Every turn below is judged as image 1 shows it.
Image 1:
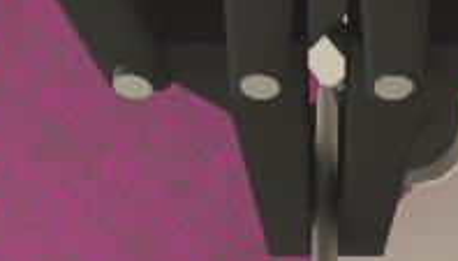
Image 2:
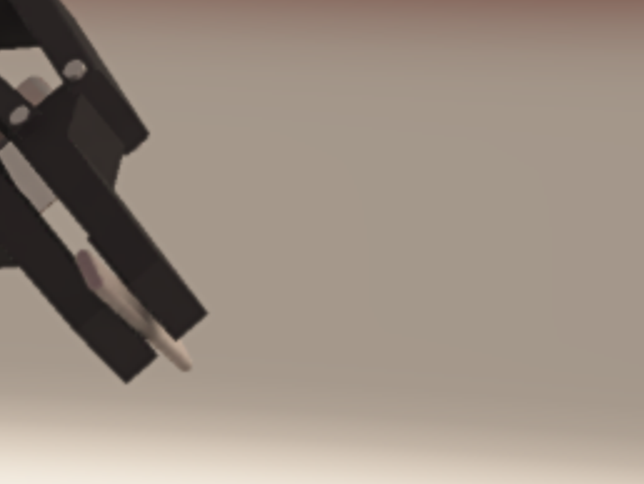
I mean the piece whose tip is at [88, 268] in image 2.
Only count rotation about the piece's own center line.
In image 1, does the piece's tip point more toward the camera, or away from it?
away
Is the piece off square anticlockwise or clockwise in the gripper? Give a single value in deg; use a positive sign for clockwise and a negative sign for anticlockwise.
-12
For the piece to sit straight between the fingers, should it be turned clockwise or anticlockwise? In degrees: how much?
clockwise, 12 deg
